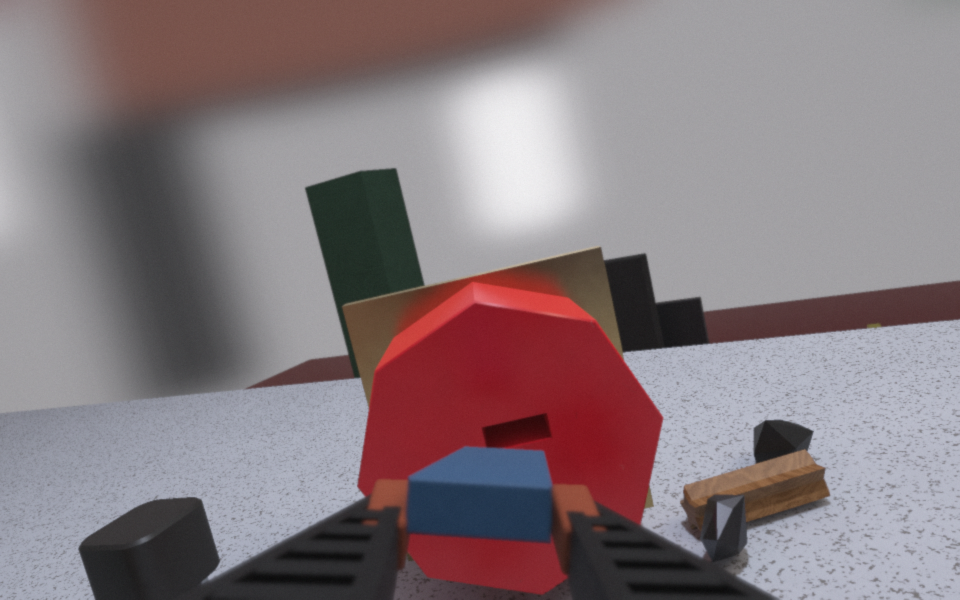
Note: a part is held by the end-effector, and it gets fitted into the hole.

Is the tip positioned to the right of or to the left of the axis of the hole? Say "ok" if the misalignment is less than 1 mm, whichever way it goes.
Left
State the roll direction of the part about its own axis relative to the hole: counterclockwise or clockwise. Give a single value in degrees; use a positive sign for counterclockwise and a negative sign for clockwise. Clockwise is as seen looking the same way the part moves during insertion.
-15.0
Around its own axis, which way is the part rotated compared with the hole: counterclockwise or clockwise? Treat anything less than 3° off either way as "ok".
Clockwise
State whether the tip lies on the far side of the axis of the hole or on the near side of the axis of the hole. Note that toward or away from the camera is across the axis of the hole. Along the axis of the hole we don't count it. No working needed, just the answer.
Near side
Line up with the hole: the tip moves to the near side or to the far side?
Far side
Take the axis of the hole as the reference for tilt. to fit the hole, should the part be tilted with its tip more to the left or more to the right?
left
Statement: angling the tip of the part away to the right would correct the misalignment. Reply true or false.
false
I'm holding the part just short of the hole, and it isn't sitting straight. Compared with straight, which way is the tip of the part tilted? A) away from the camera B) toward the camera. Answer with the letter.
A
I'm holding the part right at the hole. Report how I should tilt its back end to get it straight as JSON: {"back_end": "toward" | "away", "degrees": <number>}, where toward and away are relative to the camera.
{"back_end": "away", "degrees": 18.2}
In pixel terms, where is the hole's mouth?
[517, 432]
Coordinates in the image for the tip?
[503, 463]
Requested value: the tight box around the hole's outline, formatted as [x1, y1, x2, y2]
[481, 412, 552, 452]
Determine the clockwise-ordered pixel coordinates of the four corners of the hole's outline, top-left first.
[481, 427], [546, 412], [552, 438], [487, 452]
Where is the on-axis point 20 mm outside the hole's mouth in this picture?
[522, 454]
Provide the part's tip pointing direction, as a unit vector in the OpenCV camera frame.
[0.10, 0.17, 0.98]
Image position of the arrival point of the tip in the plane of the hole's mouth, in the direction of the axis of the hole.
[496, 418]
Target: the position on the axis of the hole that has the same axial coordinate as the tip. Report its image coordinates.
[528, 481]
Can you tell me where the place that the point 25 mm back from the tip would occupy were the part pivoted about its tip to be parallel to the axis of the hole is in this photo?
[509, 503]
